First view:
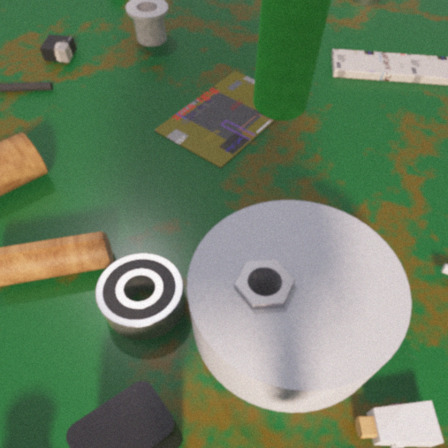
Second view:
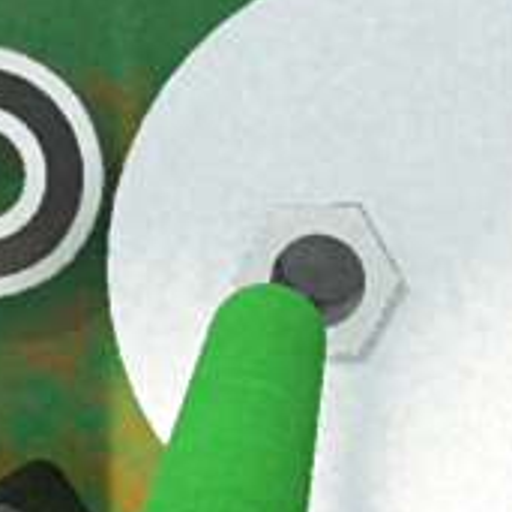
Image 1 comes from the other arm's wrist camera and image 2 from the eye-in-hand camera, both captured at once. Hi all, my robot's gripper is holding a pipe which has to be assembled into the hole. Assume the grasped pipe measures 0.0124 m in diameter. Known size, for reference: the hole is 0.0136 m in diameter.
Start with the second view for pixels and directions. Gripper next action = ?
Tilt the pipe's back end 5° toward the top of the picture, pivoting on its tip. Shift the pipe 3 mm right and 4 mm toward the bottom of the picture. Then slide it straight in.
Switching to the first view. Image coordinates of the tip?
(279, 101)
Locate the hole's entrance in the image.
(264, 281)
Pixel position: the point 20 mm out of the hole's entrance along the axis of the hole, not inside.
(270, 249)
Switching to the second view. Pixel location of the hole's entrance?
(317, 281)
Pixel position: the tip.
(267, 341)
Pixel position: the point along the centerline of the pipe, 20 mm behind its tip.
(253, 401)
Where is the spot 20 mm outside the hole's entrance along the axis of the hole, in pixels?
(312, 303)
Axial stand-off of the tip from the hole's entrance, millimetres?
69 mm
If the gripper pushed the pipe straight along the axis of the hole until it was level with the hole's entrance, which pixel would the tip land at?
(298, 254)
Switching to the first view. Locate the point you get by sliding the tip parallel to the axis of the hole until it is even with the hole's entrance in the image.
(257, 273)
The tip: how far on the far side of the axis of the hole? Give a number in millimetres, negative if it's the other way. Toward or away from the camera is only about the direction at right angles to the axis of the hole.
3
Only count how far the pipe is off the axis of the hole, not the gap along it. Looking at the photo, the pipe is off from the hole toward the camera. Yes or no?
No
